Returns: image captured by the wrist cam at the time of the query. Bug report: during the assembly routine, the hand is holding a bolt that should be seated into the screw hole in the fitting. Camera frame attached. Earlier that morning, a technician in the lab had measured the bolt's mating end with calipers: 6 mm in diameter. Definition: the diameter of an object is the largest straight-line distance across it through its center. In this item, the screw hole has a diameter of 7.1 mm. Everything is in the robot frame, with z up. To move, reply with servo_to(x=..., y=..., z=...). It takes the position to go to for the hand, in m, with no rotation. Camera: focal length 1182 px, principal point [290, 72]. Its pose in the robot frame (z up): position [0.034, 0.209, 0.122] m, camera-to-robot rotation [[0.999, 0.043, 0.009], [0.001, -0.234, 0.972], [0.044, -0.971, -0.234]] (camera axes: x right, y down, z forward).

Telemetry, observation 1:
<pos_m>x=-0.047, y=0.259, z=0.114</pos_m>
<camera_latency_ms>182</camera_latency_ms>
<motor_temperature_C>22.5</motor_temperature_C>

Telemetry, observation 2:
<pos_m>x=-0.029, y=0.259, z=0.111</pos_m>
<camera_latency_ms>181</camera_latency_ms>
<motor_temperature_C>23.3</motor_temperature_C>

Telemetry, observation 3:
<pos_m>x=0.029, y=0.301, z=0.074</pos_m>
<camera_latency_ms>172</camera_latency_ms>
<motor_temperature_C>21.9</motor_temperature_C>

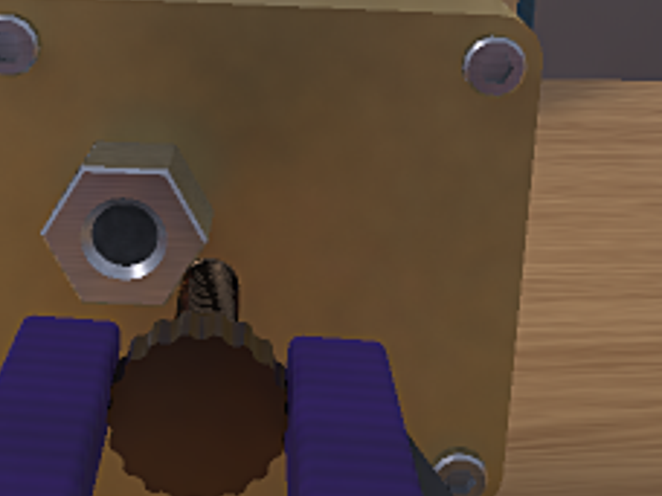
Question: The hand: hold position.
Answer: servo_to(x=0.029, y=0.301, z=0.074)
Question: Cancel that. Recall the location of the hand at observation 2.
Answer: x=-0.029, y=0.259, z=0.111
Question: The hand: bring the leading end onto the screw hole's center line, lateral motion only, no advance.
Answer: servo_to(x=0.019, y=0.301, z=0.076)
